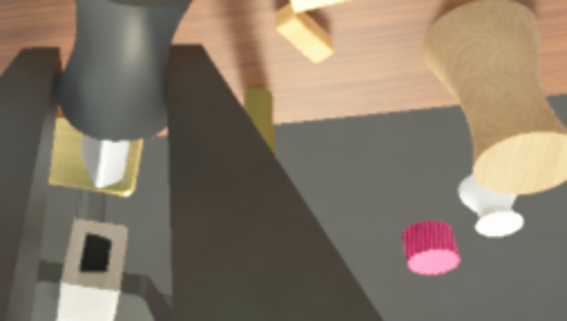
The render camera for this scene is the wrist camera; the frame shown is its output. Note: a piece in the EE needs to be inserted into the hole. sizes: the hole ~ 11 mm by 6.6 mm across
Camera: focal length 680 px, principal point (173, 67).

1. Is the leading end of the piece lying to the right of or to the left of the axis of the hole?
left
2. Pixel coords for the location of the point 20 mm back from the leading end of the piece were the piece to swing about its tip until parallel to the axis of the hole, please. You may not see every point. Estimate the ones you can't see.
(112, 99)
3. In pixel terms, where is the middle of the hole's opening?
(96, 253)
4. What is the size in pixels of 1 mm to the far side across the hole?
3.8
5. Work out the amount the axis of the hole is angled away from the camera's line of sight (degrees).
33
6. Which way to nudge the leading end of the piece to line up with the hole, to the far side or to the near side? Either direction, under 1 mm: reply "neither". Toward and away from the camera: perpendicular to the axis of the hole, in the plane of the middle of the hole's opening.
neither
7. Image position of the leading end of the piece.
(102, 168)
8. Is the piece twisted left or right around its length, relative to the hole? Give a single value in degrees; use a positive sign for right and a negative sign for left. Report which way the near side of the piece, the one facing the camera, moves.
28
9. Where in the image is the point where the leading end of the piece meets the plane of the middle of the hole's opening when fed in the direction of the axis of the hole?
(89, 251)
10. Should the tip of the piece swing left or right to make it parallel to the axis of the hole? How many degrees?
0 deg
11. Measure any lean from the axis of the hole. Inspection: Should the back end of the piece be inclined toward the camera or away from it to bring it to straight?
The back end should be inclined 8° toward the camera.
